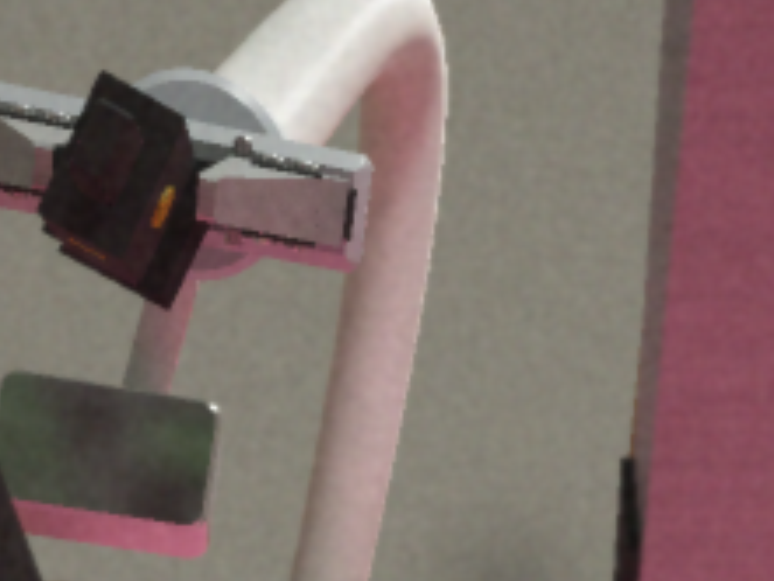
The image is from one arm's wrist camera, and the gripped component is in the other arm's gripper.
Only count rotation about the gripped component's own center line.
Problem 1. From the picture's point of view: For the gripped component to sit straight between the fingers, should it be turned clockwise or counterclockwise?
Counterclockwise
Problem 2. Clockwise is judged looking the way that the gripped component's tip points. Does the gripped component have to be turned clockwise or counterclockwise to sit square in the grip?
Clockwise
